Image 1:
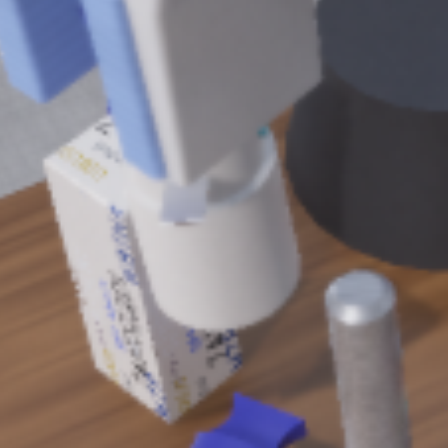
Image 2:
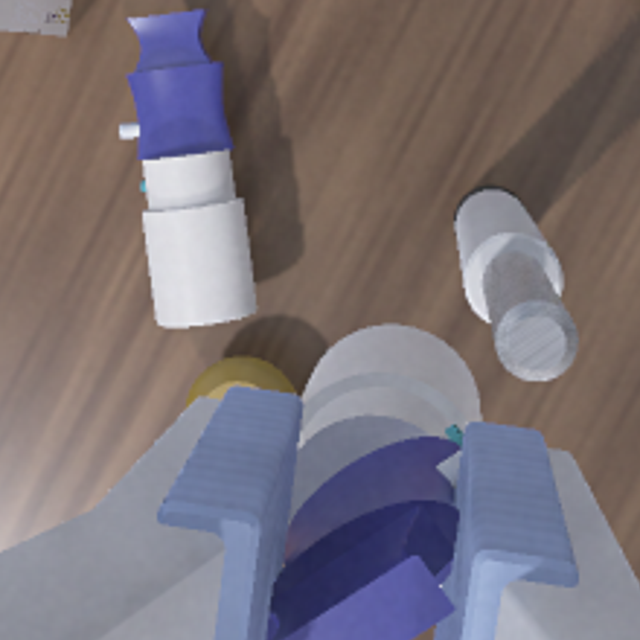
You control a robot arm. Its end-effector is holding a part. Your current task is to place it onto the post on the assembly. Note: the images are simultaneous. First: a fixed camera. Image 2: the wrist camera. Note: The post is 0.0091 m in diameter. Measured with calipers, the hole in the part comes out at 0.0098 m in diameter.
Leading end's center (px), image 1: (226, 275)
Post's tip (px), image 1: (359, 289)
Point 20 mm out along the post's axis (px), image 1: (345, 180)
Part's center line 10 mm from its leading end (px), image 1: (213, 222)
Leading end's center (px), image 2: (392, 410)
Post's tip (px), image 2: (537, 343)
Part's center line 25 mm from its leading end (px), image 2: (378, 483)
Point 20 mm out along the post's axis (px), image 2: (553, 385)
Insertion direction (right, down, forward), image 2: [0.07, -0.07, 0.99]
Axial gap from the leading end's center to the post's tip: 0 mm
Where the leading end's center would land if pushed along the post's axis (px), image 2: (392, 409)
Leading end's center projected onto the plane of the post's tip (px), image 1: (226, 277)

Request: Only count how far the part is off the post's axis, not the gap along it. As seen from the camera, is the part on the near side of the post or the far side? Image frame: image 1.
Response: far

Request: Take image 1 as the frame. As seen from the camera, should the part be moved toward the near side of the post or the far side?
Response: near

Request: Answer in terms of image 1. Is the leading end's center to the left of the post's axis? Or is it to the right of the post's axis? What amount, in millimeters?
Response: 17 mm left

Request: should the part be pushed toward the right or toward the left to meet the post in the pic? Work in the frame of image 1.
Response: toward the right

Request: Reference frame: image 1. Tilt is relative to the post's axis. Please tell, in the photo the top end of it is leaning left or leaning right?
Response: left

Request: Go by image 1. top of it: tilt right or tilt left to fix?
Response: right

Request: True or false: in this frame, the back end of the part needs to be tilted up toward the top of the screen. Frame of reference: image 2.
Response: True
